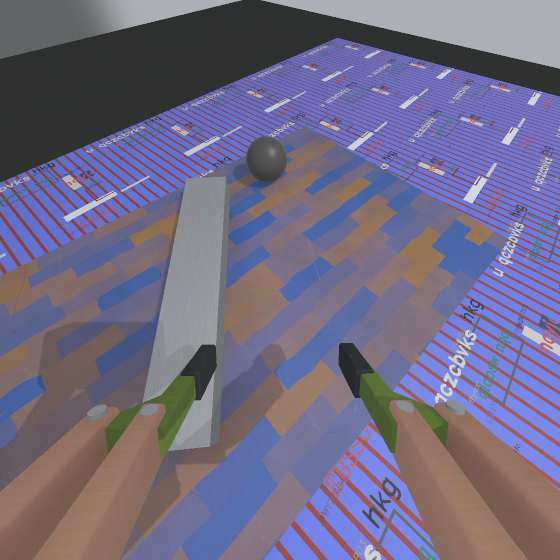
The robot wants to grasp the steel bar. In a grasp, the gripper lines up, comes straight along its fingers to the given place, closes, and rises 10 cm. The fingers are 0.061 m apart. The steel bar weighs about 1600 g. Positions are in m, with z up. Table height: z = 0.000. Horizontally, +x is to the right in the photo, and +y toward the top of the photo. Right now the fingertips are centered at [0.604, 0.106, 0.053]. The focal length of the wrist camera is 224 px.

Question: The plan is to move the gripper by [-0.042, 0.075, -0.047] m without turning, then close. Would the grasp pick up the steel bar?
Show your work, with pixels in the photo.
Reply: Open fingertips: [193, 276] and [265, 275]
Their height above the table: 0.006 m
Way in: a finger hits the steel bar at [179, 288].
Answer: No

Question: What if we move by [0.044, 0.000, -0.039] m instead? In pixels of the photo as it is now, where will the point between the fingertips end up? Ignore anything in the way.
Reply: [345, 367]

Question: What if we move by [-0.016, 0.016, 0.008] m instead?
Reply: [245, 319]
